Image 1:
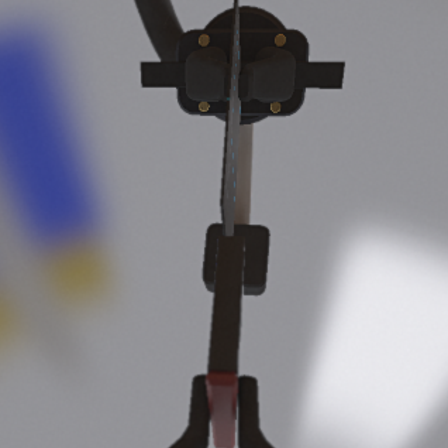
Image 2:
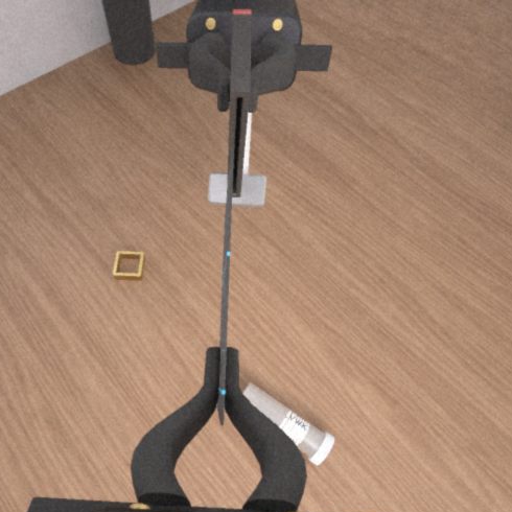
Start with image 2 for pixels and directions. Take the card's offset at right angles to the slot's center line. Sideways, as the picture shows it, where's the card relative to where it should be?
Too far left
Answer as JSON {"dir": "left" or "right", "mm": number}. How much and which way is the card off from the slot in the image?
{"dir": "left", "mm": 2.7}
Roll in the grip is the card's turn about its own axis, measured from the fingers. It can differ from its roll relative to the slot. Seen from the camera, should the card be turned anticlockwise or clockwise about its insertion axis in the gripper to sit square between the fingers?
Anticlockwise
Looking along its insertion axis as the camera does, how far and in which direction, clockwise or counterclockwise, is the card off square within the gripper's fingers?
It's 2° clockwise off square in the fingers.
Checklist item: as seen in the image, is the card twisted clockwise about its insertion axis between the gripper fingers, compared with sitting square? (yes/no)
Yes
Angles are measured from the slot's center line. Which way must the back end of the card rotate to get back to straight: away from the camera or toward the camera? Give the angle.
Toward the camera, 7°
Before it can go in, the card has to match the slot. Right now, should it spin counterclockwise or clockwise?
counterclockwise
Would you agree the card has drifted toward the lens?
Yes
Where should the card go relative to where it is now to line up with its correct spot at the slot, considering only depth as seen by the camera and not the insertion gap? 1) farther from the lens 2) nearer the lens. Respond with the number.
1
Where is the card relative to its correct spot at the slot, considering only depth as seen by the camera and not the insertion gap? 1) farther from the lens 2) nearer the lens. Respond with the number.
2
